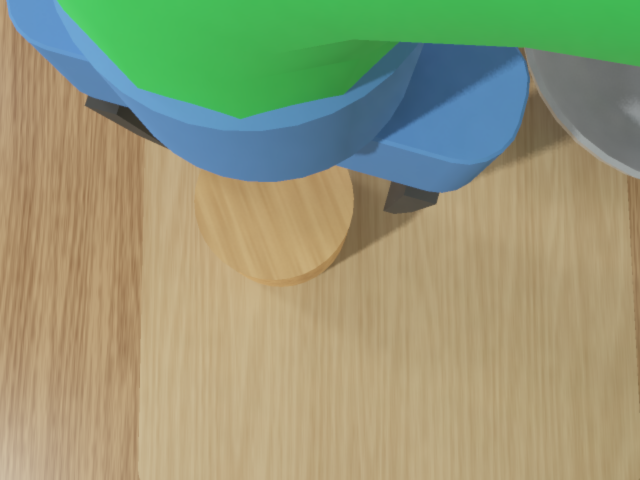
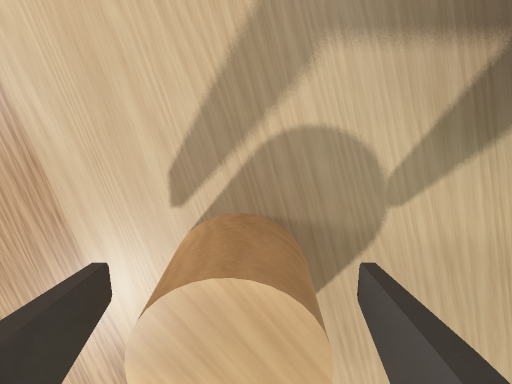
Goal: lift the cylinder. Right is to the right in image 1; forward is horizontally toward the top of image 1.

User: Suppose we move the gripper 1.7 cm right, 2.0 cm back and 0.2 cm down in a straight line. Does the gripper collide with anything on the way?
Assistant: Yes.
